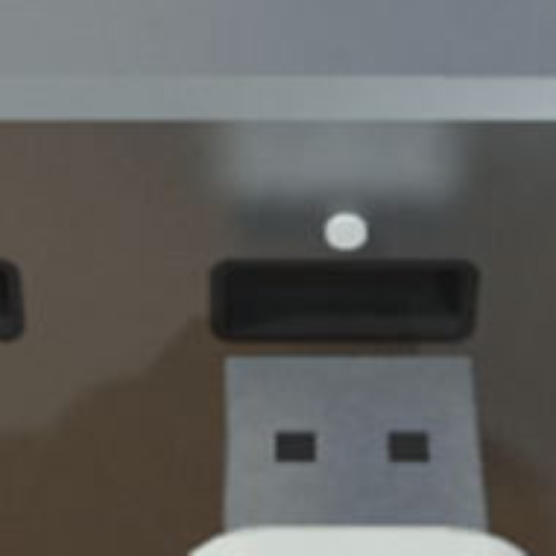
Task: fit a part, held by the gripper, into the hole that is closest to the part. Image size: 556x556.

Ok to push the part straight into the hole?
Yes. It's lined up and straight, so guide it straight in.
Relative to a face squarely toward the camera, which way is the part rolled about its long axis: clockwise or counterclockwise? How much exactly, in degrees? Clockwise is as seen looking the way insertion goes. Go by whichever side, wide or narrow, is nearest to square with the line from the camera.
3° clockwise
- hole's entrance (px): (343, 301)
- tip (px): (346, 383)
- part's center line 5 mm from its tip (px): (350, 465)
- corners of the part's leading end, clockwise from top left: (225, 352), (470, 353), (465, 413), (226, 412)
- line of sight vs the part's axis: 50°
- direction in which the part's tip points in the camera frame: [0.01, -0.59, 0.80]
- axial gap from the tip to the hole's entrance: 5.5 mm
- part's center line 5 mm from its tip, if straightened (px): (350, 465)
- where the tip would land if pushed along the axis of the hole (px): (343, 300)
